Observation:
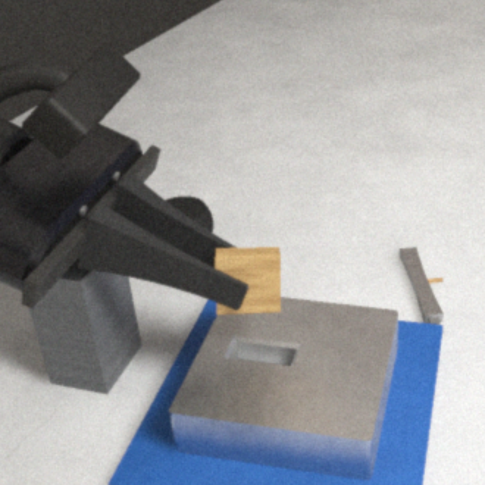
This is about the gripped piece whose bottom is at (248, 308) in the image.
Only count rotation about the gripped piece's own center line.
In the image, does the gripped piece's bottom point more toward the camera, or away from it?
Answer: away

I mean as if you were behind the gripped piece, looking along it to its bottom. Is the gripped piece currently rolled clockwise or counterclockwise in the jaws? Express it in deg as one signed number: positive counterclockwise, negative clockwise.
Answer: +21.2
